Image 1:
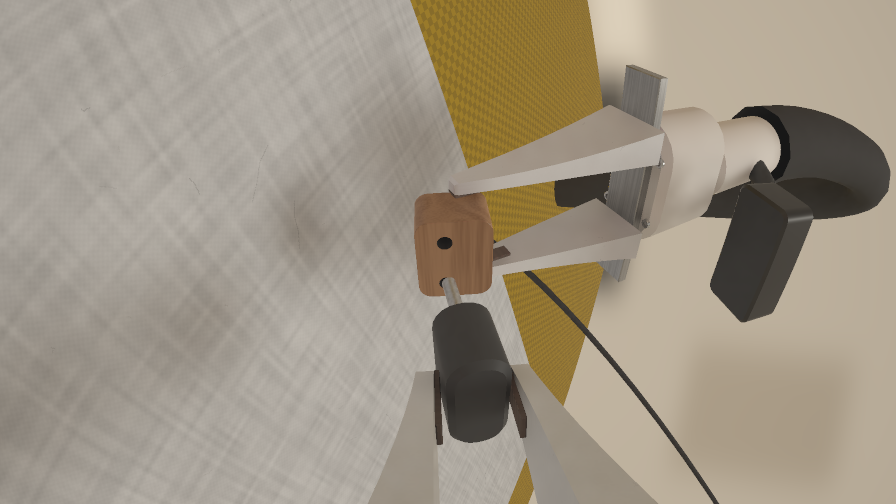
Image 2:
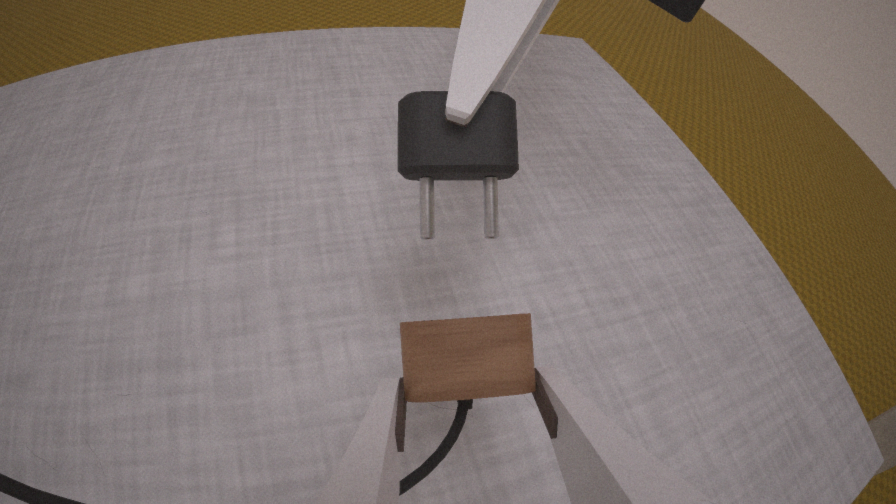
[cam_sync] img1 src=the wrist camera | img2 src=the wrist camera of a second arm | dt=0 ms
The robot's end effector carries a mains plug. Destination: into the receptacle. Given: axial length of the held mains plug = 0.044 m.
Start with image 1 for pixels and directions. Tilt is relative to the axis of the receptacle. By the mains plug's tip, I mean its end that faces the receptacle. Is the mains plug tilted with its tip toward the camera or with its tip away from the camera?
It's tilted 3° with its tip away from the camera.
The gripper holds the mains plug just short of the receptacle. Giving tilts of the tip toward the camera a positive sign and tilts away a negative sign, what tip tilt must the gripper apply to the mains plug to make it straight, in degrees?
+3°
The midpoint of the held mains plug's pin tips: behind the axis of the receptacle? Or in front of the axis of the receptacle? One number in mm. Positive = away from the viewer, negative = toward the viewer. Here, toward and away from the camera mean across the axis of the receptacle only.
-2
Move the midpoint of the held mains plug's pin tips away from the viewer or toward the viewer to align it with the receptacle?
away
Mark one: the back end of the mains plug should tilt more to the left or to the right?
left
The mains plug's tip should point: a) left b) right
b
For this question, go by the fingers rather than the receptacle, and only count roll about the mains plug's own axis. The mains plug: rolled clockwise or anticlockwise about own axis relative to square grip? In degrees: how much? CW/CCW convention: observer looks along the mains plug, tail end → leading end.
0°
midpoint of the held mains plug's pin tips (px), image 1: [449, 304]
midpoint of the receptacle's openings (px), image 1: [445, 263]
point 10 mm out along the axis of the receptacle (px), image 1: [447, 281]
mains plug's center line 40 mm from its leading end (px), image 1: [477, 400]
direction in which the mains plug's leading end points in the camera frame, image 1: [-0.18, -0.56, 0.81]
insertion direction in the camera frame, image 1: [-0.06, -0.61, 0.79]
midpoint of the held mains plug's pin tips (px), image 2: [459, 238]
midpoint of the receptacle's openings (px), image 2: [459, 318]
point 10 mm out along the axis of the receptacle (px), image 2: [457, 284]
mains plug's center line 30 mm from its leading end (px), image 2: [457, 140]
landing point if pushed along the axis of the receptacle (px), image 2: [465, 317]
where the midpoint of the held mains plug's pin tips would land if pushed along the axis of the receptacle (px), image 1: [446, 260]
